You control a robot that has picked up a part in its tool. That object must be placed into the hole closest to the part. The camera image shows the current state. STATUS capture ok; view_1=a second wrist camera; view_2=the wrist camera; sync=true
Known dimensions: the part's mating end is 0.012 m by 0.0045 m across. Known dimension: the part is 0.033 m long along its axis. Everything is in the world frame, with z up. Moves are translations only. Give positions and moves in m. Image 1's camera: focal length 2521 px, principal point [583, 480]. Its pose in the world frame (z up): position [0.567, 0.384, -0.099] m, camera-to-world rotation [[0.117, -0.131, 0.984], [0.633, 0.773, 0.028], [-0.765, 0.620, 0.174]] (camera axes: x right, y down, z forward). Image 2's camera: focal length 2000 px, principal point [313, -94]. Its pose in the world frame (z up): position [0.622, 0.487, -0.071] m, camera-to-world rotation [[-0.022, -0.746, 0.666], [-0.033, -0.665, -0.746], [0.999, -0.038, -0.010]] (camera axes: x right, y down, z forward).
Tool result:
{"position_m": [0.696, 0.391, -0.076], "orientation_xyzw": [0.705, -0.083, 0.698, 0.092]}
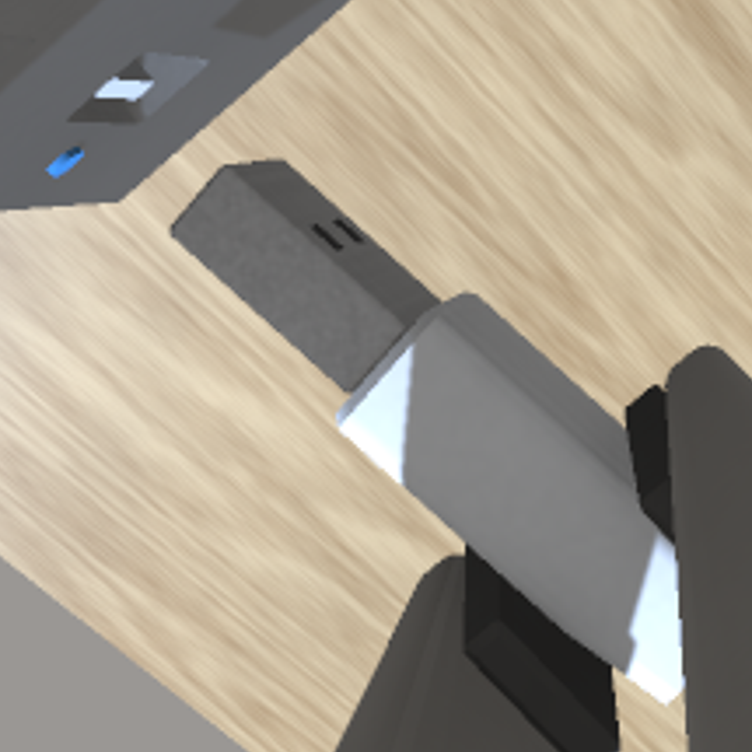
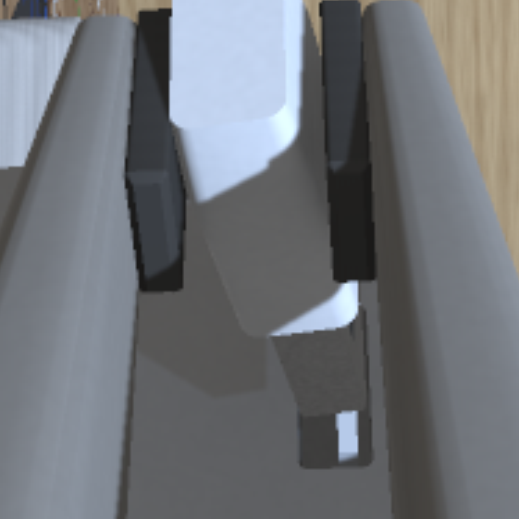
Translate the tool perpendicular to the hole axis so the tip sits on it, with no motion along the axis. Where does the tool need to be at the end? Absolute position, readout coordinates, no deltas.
[0.696, 0.391, -0.076]
